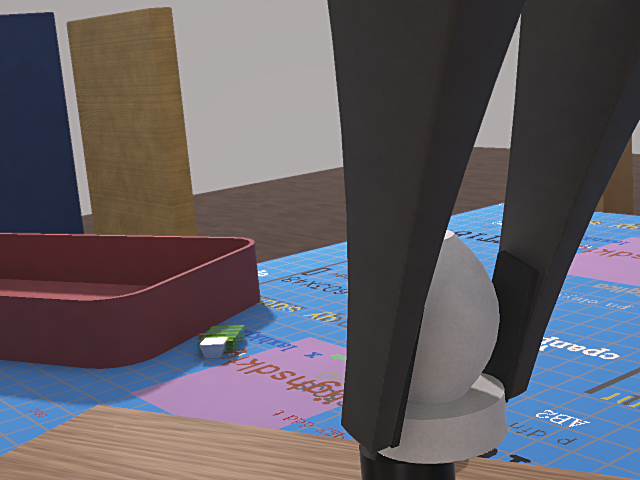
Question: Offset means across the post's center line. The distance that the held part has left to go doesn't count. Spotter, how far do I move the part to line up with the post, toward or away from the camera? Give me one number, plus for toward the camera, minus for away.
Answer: -1.6 mm

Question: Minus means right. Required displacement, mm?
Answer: 6.5 mm
